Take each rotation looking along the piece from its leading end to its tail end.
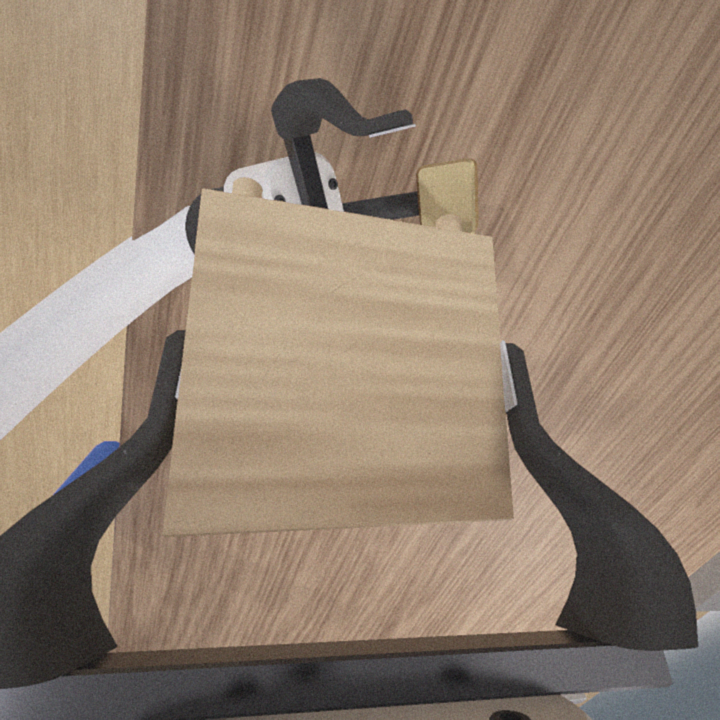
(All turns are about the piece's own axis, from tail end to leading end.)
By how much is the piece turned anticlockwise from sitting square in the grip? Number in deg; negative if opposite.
9
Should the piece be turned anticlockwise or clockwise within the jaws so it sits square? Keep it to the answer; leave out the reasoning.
Clockwise
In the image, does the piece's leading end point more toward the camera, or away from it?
Away
